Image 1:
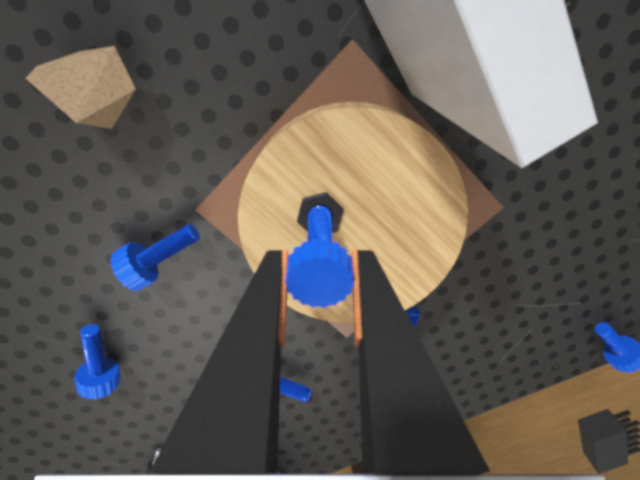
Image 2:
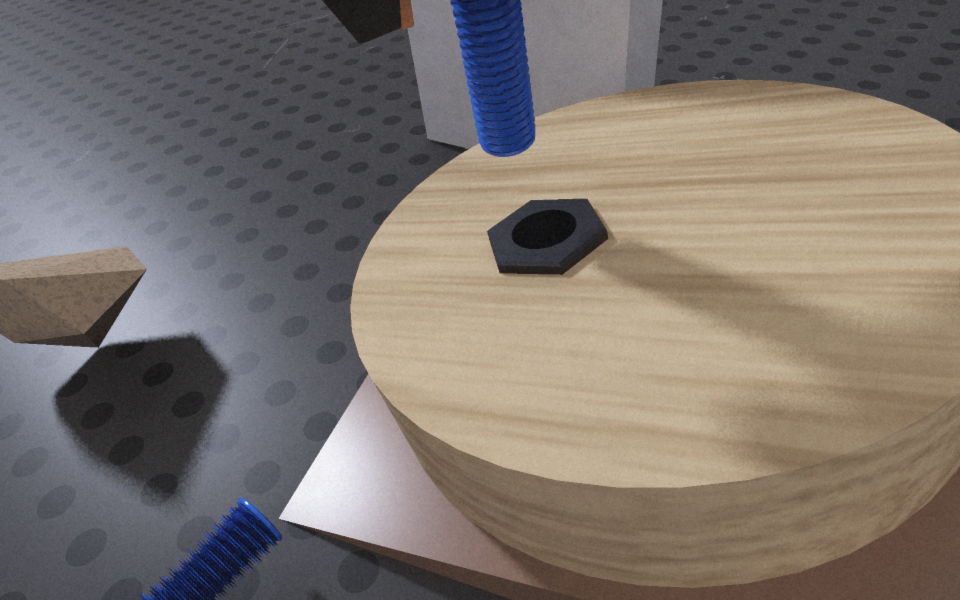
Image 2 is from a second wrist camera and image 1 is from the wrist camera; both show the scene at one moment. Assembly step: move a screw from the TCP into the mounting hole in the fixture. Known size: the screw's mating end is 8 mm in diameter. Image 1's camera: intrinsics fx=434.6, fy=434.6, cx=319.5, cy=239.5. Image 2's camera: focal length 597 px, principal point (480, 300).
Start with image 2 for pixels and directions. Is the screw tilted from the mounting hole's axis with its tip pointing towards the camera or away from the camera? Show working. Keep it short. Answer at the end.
If it were straight, the screw would be seen about 65° from end-on
It's seen about 52° from end-on
Its back end leans 65 - 52 = 13° towards the camera, so its tip points away from the camera
Answer: away
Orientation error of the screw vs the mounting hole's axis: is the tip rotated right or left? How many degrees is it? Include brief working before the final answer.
Tip at (507, 139)
10 mm back along its center line: (497, 74)
If it were straight, that would be at (489, 67)
The difference has a component of 6.7 px right
At about 8.05 px/mm, that's 6.7 / 8.05 = 0.8 mm
Its back end leans asin(0.8 / 10) = 5° that way, so its tip points left
Answer: left, 5 deg
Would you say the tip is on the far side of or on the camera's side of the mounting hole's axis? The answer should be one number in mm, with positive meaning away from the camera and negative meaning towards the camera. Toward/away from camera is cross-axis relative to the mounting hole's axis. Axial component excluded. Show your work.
Image 2: tip at (507, 139), mounting hole at (543, 228)
Image 1: tip at (319, 215), mounting hole at (320, 216)
Let g be the gap along the axis, d the offset away from image 2's camera, and s the offset to the right in image 2
s ≈ -1.8 mm
In image 2 it looks 13.0 mm out along the axis: 0.83 g + 0.55 d + 0.01 s = 13.0
In image 1 it looks -0.3 mm out along the axis: 0.34 g - 0.89 d + 0.32 s = -0.3
Solving: g = 12.7 mm, d = 4.5 mm
Answer: 4.5
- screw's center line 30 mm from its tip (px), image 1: (319, 273)
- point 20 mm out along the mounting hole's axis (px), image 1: (320, 236)
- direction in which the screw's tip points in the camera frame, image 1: [0.00, -0.60, 0.80]
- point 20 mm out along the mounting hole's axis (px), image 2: (511, 96)
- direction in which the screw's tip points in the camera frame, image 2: [0.16, 0.59, 0.79]
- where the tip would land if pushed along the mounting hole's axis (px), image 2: (527, 215)
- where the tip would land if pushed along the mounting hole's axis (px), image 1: (319, 203)
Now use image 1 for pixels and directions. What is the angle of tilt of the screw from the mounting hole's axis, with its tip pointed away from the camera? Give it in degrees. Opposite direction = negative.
-14
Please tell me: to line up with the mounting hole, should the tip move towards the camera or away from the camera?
away
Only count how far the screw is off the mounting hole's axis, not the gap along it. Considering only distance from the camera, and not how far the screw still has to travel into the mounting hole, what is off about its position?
It is too close to the camera
